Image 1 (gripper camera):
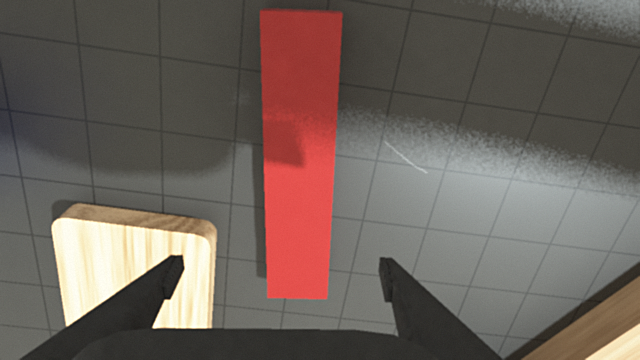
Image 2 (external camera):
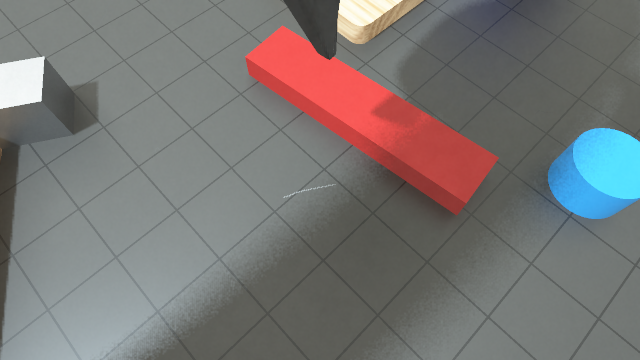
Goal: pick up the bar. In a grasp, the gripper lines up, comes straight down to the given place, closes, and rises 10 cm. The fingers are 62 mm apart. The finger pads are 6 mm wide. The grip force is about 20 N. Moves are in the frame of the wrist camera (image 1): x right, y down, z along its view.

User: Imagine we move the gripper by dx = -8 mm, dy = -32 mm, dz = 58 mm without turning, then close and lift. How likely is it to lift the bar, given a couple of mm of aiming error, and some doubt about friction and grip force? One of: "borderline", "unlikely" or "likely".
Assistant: likely

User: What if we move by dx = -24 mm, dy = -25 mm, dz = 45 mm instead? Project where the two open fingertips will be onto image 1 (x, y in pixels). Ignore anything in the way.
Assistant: (162, 182) and (307, 184)

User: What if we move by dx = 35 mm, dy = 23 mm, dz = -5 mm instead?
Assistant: (294, 340) and (495, 342)

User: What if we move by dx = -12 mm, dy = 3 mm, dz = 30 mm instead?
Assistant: (179, 252) and (338, 254)

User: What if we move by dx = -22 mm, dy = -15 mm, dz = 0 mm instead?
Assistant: (114, 214) and (309, 216)

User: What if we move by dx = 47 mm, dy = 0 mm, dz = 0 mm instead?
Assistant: (333, 261) and (526, 263)

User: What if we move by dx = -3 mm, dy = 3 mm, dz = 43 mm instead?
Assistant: (210, 248) and (357, 250)

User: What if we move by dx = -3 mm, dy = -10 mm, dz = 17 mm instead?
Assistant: (190, 223) and (362, 226)
